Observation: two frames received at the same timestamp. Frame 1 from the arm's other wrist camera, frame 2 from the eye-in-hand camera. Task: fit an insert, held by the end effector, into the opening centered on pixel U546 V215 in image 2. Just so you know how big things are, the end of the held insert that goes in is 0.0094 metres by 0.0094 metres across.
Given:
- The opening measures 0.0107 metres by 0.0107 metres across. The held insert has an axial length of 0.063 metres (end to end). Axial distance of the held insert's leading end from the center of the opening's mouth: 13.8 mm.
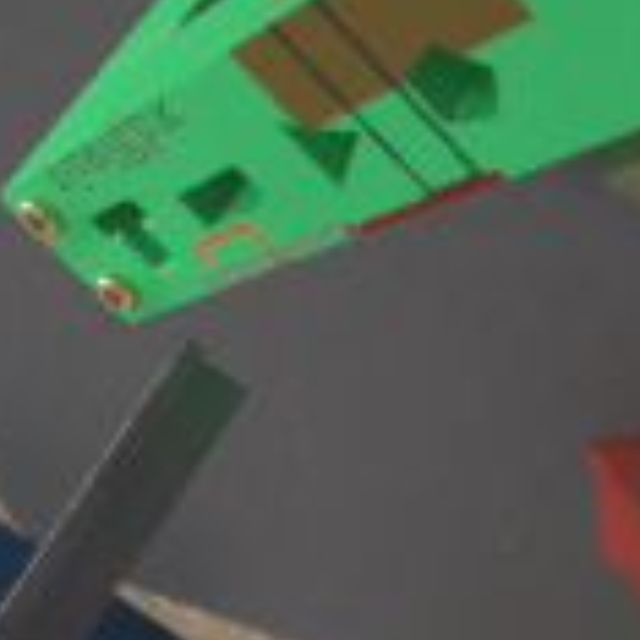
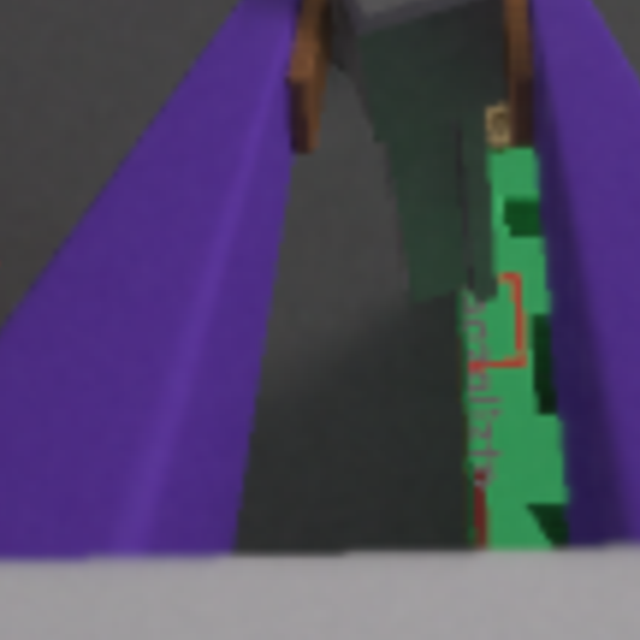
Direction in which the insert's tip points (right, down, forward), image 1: [0.56, -0.78, 0.28]
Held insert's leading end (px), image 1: (211, 372)
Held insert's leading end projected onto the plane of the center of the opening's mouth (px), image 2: (446, 320)
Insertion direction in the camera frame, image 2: [-0.02, 0.52, 0.85]
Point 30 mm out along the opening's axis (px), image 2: (559, 103)
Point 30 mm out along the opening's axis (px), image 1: (4, 414)
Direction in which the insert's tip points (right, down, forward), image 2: [0.03, 0.57, 0.82]
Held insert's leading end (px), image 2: (445, 277)
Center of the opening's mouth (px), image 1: (137, 239)
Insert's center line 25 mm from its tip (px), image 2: (433, 170)

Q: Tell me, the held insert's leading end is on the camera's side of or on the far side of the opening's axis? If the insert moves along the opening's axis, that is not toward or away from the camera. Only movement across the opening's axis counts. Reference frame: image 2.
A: Camera's side

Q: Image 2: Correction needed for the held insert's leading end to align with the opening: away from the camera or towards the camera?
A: Away

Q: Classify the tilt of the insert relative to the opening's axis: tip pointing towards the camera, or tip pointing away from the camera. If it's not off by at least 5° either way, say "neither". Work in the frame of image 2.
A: neither

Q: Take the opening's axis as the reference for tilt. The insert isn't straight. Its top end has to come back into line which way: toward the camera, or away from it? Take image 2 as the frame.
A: toward
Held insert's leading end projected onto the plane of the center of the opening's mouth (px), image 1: (271, 288)

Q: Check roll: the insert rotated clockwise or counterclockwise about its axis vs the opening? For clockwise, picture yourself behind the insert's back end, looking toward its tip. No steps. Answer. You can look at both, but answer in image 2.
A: Counterclockwise

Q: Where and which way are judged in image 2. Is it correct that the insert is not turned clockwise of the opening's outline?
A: Yes

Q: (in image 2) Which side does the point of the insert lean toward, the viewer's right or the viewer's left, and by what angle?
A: The viewer's right, 3.2°

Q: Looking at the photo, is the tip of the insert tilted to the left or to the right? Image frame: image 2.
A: To the right.
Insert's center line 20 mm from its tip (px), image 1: (120, 508)

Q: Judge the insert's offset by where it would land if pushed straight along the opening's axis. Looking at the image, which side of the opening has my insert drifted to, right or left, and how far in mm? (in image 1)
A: Right, 16.8 mm

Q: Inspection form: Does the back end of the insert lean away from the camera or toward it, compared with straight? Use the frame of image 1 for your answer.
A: The back end leans 4.4° away from the camera.

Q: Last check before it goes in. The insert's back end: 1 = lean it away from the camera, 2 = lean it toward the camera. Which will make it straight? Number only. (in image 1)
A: 2
